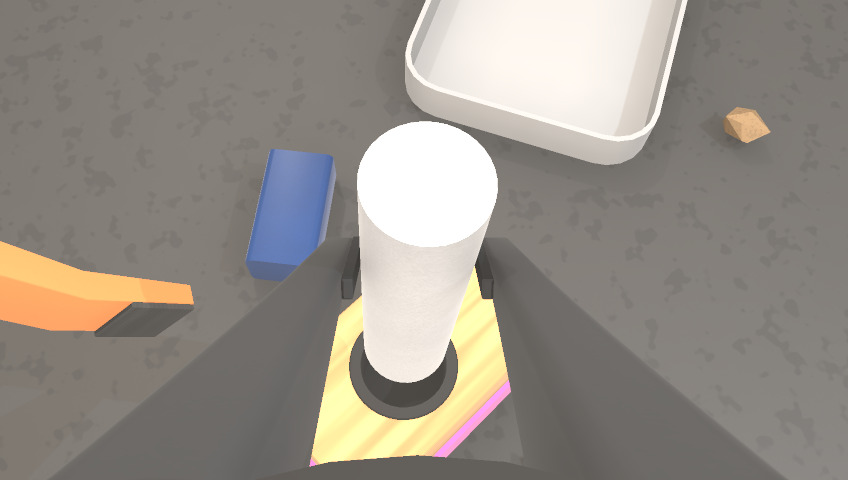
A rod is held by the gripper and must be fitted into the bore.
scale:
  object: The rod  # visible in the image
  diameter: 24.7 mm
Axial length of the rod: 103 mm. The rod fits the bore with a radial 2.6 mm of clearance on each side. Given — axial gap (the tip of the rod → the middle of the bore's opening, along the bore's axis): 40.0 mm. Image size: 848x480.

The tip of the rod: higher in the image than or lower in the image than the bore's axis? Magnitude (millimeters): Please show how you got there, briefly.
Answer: Tip at (405, 341), bore at (403, 364)
Gap along the axis ≈ 40.0 mm
Pushed straight in, it lands at (404, 375)
Its miss has a component of 11.6 px down in the image
Scale that way ≈ 2.83 px/mm
Offset = 11.6 / 2.83 = 4.1 mm
So: lower, 4.1 mm

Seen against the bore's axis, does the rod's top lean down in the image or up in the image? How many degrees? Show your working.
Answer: Tip at (405, 341)
50 mm back along its center line: (413, 284)
If it were straight, that would be at (406, 279)
The difference has a component of 4.6 px down in the image
At about 3.92 px/mm, that's 4.6 / 3.92 = 1.2 mm
Its top leans asin(1.2 / 50) = 1° that way, so its tip points up in the image
So: down, 1 degree

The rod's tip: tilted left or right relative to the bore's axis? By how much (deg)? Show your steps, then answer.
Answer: Tip at (405, 341)
50 mm back along its center line: (413, 284)
If it were straight, that would be at (406, 279)
The difference has a component of 6.6 px right
At about 4.2 px/mm, that's 6.6 / 4.2 = 1.6 mm
Its top leans asin(1.6 / 50) = 2° that way, so its tip points left
So: left, 2 degrees
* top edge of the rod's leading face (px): (405, 302)
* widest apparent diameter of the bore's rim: 86 px
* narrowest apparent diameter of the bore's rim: 84 px
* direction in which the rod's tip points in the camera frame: [-0.05, 0.40, 0.92]
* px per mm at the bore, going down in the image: 2.8
